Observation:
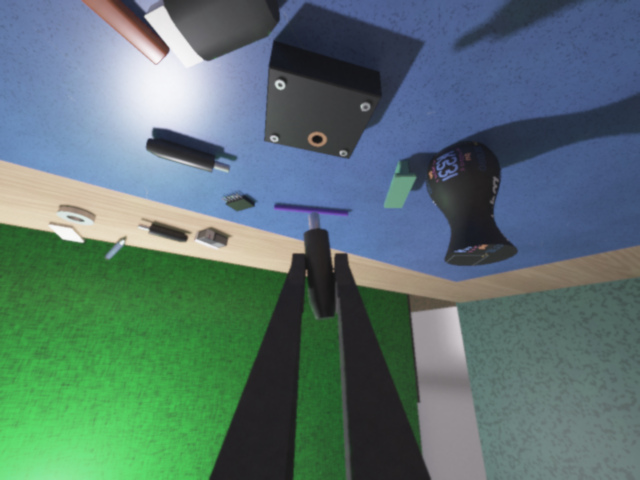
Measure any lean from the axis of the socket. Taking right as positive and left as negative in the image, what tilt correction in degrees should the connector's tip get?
8°
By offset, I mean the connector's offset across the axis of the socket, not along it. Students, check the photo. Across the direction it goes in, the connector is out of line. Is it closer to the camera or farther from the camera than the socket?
Farther
